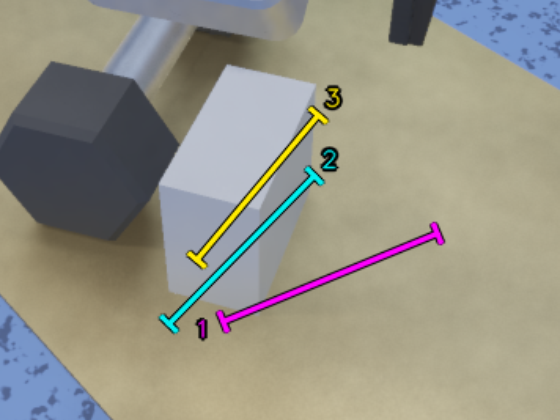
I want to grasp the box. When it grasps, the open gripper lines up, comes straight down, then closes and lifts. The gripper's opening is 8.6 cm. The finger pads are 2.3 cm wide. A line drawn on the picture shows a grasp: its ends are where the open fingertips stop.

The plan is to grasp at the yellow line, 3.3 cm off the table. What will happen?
It's held firmly, and lifts cleanly.
